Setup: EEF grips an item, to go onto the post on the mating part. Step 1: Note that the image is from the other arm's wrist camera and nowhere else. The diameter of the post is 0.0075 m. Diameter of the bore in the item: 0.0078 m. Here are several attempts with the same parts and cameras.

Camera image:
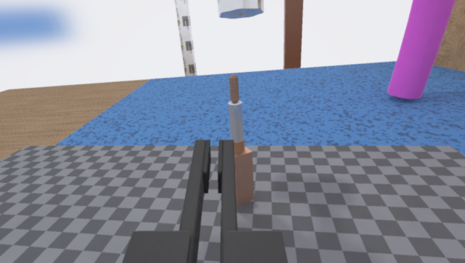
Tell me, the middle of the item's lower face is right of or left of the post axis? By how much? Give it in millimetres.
Right, 8.7 mm
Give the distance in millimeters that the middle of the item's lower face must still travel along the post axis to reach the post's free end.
44.7 mm

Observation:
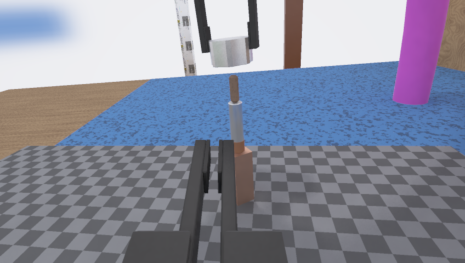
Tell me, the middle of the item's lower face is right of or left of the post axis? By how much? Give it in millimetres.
Left, 0.4 mm
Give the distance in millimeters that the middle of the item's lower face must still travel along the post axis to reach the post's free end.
9.6 mm

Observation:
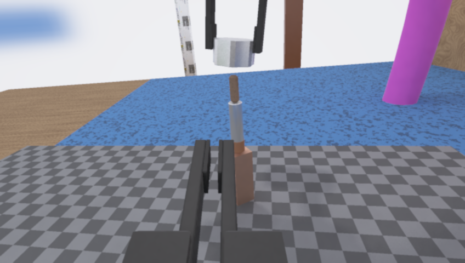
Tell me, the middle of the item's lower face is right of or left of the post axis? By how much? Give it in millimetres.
Right, 0.5 mm
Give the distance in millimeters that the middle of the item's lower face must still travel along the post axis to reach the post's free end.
8.8 mm
